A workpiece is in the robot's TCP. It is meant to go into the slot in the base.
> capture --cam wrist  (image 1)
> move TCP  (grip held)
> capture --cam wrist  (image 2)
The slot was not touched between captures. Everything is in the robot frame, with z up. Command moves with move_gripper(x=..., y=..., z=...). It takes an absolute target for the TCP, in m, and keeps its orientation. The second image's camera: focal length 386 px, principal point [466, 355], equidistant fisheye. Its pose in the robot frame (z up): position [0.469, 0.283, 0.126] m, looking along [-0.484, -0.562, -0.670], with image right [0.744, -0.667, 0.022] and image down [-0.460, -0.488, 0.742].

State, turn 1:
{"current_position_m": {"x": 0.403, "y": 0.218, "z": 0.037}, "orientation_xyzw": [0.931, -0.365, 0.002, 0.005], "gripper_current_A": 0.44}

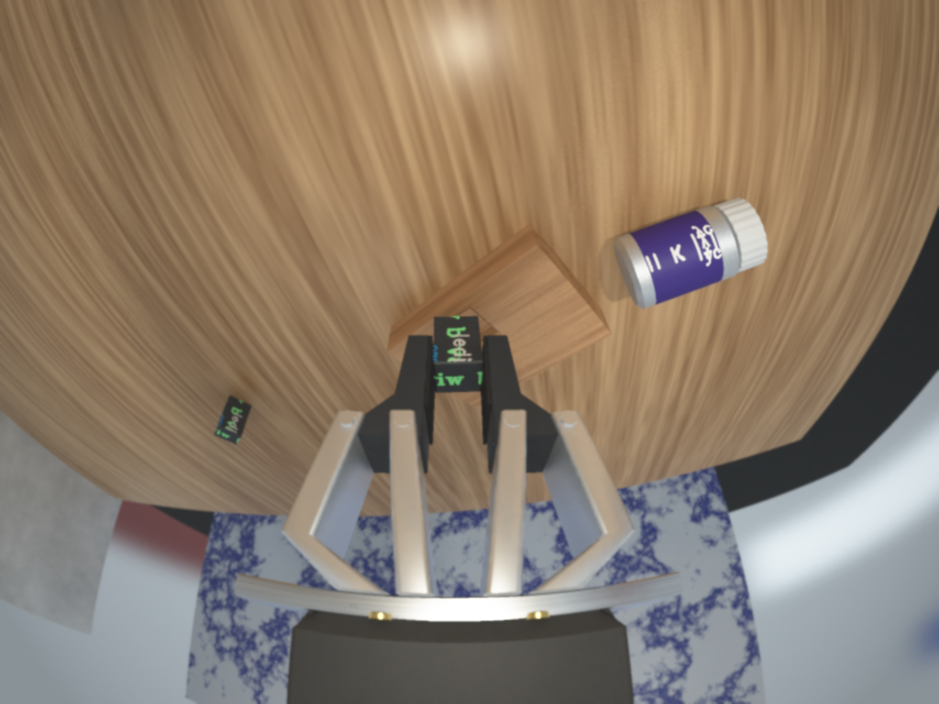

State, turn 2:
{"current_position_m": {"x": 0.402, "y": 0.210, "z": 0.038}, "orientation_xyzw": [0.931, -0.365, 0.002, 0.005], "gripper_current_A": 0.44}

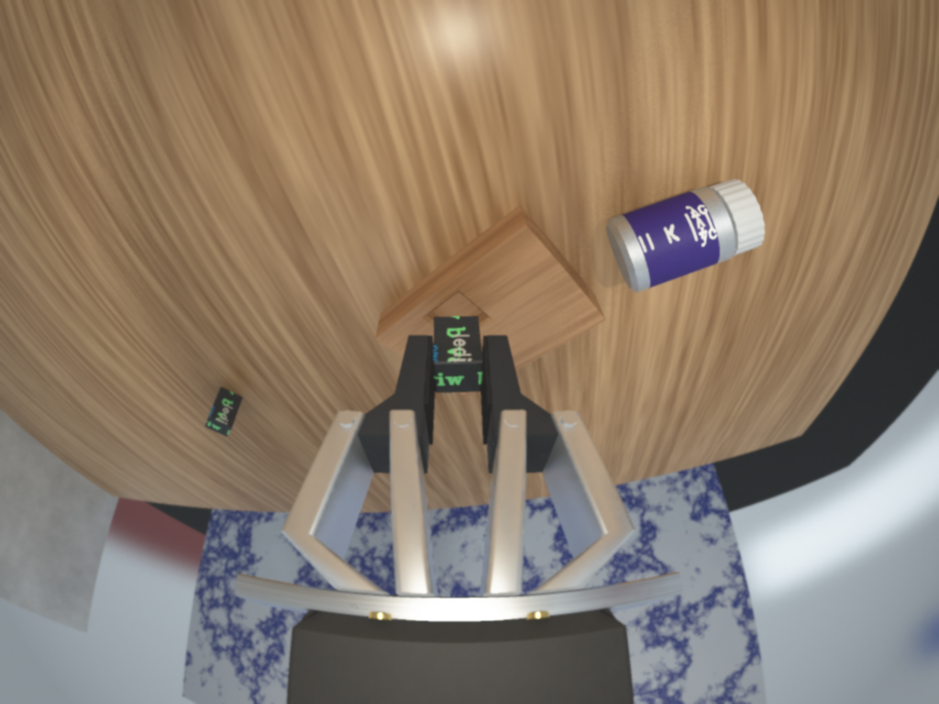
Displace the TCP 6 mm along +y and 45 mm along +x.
move_gripper(x=0.447, y=0.216, z=0.038)
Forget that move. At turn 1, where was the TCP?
{"x": 0.403, "y": 0.218, "z": 0.037}
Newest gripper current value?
0.44 A
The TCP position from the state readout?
{"x": 0.402, "y": 0.210, "z": 0.038}
